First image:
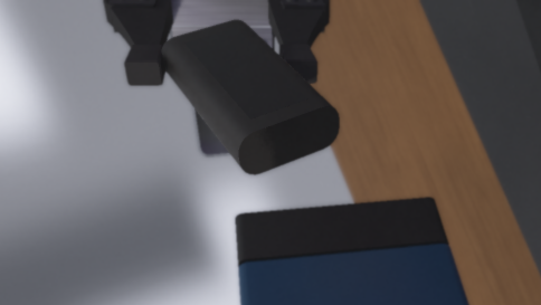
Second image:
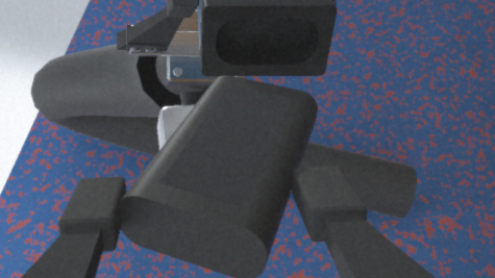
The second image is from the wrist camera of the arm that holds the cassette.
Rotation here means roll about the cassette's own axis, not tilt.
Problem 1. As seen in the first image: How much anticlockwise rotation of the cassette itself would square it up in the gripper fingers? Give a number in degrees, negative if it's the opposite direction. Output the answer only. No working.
-5

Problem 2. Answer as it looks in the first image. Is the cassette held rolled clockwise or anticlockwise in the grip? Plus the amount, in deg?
Anticlockwise, 5°

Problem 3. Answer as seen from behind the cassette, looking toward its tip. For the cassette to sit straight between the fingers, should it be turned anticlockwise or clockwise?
Anticlockwise

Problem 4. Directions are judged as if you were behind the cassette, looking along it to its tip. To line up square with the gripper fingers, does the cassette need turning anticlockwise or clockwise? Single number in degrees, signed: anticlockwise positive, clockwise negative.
5
